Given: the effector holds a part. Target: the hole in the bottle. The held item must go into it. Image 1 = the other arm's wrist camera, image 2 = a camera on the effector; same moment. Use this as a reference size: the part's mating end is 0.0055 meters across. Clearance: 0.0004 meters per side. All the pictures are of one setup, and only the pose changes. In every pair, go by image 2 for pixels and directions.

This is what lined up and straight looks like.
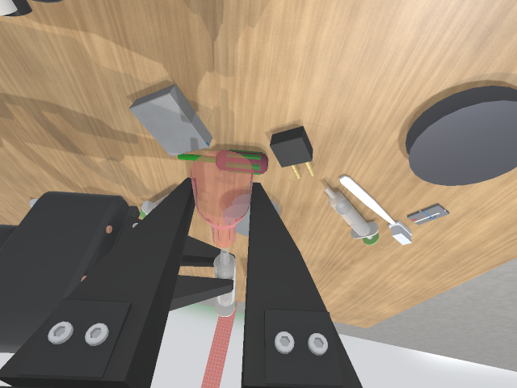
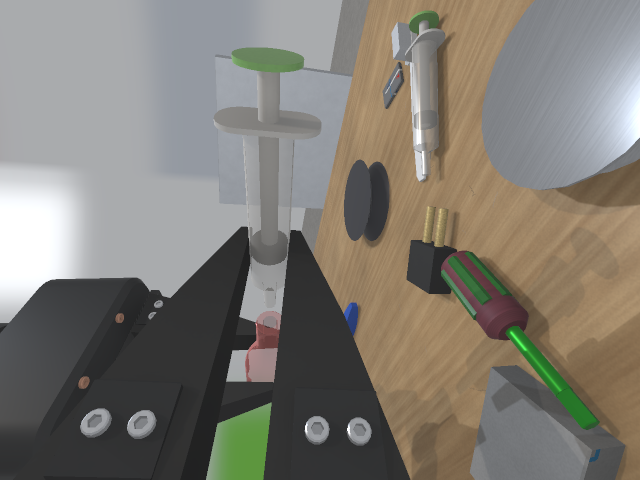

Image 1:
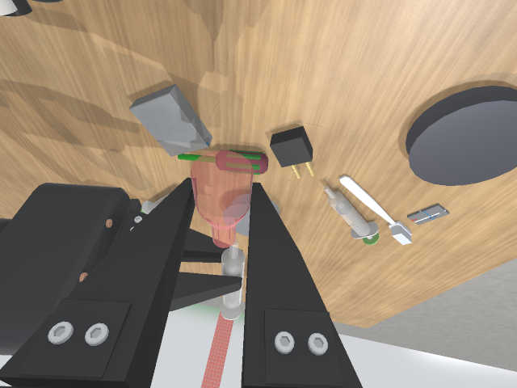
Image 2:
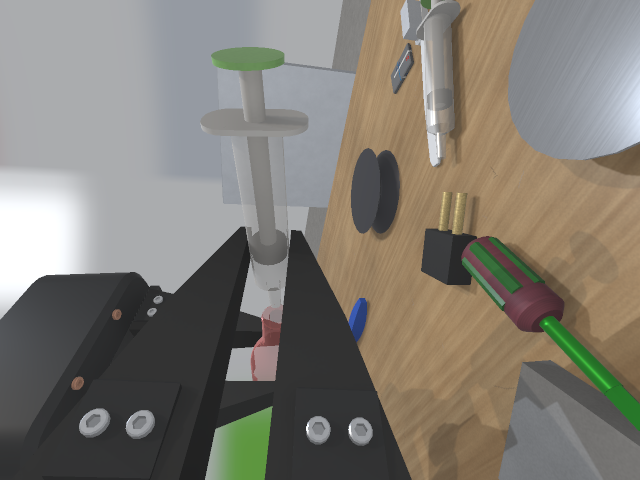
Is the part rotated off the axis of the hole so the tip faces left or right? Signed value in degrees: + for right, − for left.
3.3
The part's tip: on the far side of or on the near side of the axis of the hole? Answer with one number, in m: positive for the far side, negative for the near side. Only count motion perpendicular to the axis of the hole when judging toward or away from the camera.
0.005
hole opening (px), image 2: (277, 315)
